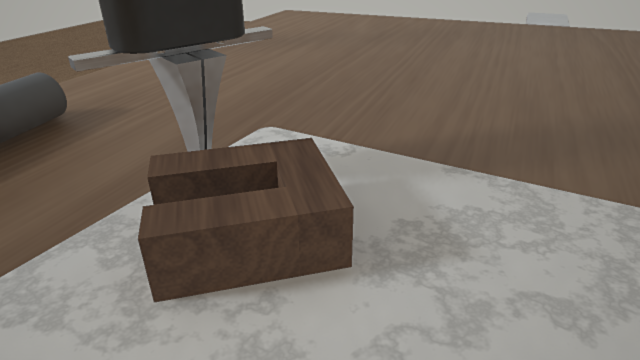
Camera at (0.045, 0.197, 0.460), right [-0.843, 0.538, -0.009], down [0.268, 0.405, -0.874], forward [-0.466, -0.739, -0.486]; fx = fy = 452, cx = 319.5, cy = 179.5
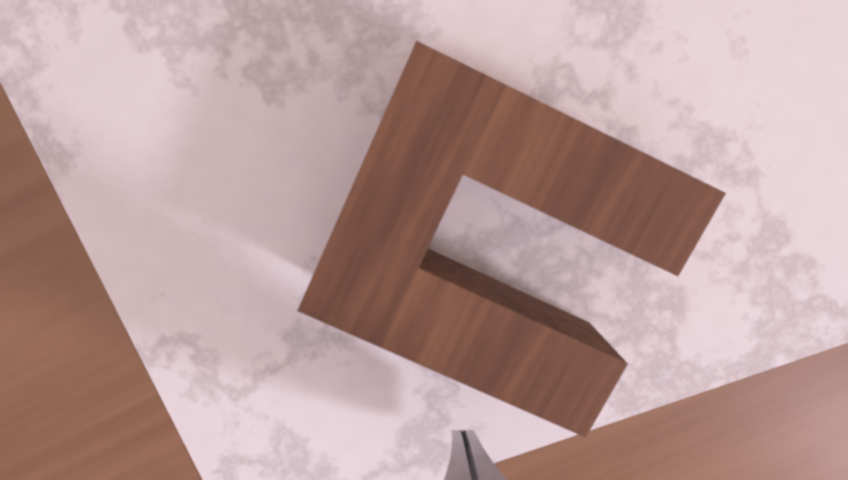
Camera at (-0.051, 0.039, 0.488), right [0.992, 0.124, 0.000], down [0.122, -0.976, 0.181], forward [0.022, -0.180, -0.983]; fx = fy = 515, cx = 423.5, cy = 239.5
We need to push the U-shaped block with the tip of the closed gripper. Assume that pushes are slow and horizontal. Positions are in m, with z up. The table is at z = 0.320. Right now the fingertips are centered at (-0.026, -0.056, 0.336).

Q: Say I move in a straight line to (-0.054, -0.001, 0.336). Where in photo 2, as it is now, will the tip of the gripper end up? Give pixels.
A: (395, 277)

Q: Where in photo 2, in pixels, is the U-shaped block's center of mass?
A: (485, 235)

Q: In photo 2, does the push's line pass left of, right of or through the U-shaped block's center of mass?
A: Left of it

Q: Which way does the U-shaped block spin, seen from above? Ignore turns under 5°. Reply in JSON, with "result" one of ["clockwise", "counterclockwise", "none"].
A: {"result": "clockwise"}

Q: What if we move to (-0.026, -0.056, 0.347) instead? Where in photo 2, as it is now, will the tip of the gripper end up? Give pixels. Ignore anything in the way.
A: (464, 473)
